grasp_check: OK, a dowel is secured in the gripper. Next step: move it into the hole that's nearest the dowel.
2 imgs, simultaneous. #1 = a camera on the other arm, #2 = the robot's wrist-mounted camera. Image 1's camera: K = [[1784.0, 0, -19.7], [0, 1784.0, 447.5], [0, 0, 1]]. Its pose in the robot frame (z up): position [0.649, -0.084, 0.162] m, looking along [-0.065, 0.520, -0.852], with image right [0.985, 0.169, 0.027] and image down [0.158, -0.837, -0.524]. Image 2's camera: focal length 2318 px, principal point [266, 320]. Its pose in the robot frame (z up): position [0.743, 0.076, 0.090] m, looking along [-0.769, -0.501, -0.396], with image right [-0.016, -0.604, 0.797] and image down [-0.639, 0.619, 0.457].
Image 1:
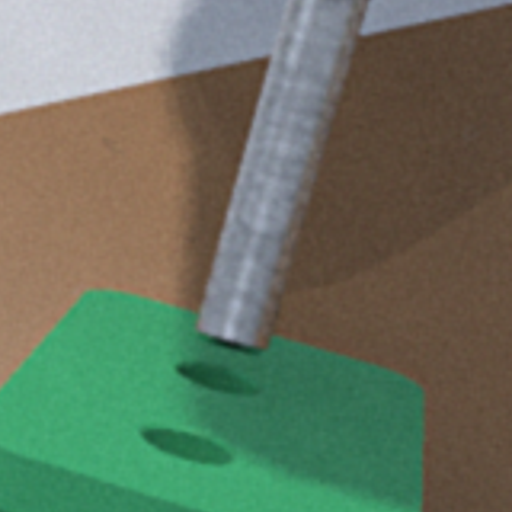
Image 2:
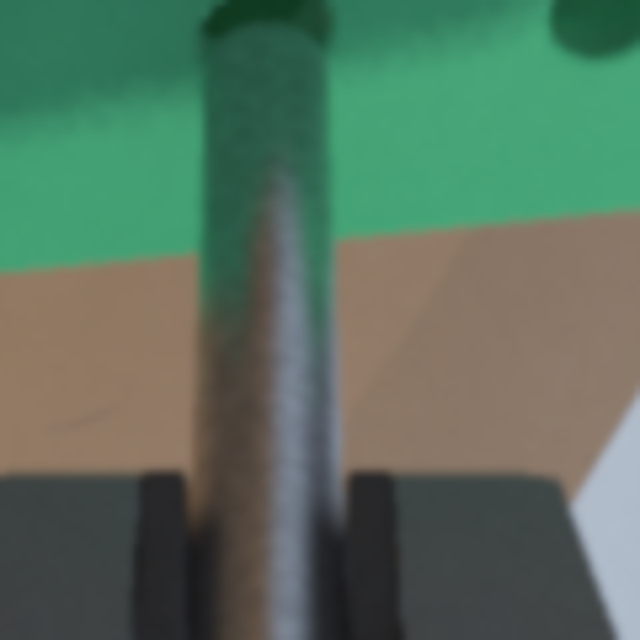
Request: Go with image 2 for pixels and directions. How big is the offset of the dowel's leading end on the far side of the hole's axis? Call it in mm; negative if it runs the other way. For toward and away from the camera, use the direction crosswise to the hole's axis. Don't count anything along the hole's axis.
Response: -0.4
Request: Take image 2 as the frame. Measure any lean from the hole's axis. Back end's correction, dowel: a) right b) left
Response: a
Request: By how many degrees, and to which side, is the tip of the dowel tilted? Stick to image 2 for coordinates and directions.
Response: 13° to the right
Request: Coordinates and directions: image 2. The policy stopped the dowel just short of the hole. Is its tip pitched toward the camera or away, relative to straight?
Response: Its tip is pitched away from the camera.
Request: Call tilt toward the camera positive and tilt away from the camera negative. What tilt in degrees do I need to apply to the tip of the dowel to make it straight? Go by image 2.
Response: +4°
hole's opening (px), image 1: [217, 378]
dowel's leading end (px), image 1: [228, 348]
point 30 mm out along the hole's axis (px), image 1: [320, 33]
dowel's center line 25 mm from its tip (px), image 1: [310, 62]
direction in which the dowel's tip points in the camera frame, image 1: [-0.26, 0.96, 0.11]
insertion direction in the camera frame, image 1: [-0.23, 0.91, 0.34]
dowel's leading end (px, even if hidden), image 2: [266, 64]
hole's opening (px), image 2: [266, 36]
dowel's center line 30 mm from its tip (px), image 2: [266, 493]
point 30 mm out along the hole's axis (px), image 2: [429, 436]
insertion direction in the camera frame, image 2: [-0.24, -0.67, 0.70]
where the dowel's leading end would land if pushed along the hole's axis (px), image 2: [254, 34]
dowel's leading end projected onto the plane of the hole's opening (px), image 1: [220, 376]
